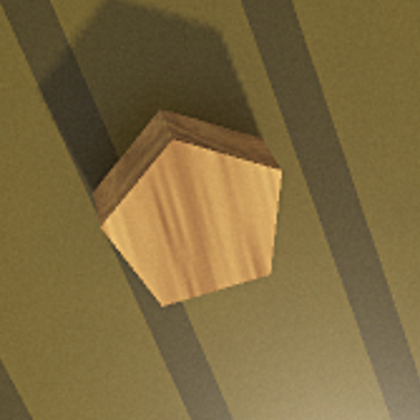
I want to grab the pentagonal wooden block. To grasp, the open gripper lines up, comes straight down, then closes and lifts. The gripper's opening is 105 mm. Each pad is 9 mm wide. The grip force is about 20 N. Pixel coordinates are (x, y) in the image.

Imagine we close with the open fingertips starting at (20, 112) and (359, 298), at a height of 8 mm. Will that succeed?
Yes.
